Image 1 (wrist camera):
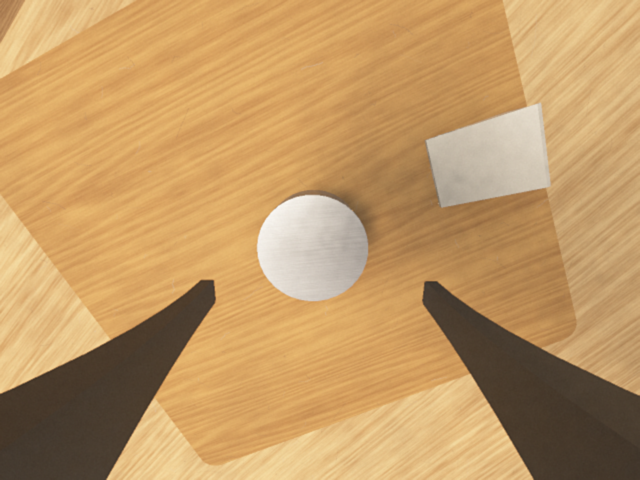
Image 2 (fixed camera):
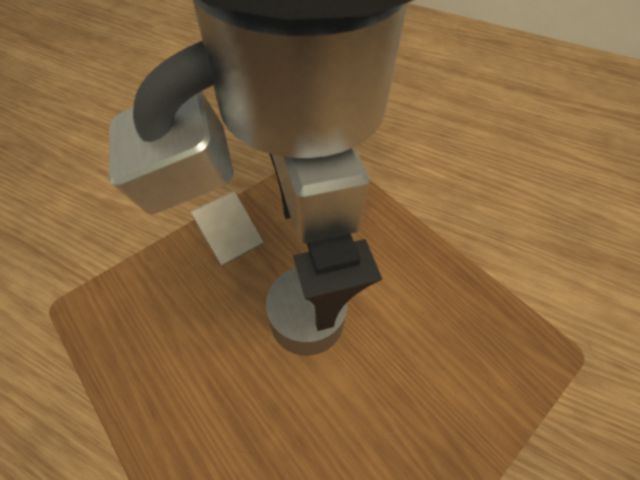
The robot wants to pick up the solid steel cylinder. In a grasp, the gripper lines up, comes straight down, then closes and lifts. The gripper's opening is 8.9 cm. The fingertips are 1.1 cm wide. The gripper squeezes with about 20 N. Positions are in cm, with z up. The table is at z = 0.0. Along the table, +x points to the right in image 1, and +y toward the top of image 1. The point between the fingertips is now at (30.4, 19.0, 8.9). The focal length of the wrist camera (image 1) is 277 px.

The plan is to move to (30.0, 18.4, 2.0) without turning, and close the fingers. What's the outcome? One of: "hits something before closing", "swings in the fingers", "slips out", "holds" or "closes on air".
holds

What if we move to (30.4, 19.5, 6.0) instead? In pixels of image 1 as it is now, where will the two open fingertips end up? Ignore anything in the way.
(233, 256) and (403, 258)

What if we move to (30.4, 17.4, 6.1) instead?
(236, 294) and (401, 295)
